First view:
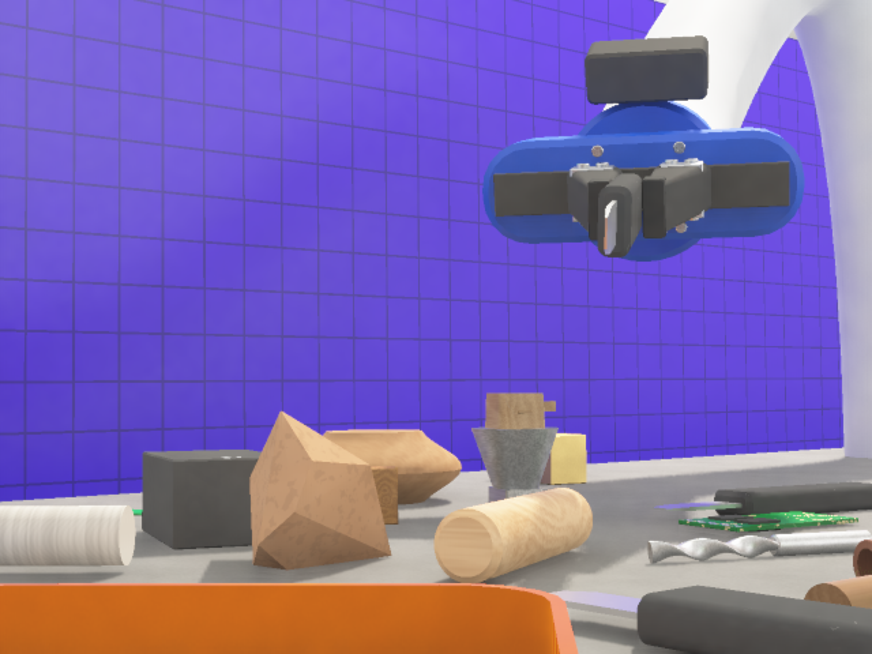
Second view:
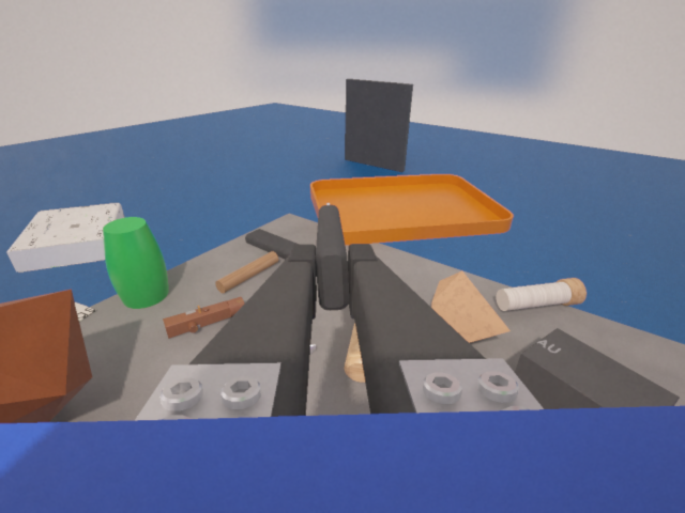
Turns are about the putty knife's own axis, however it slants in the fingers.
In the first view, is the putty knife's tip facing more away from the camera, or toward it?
Toward
